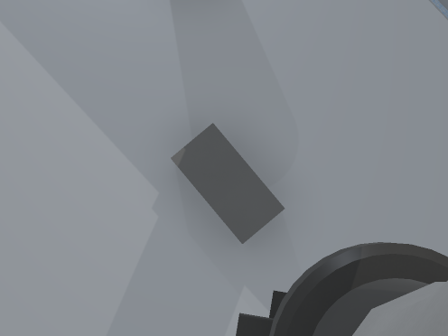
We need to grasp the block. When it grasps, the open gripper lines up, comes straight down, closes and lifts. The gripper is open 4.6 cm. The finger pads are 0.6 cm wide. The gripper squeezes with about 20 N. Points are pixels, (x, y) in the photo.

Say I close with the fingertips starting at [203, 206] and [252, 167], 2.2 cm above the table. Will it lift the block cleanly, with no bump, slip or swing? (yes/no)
yes
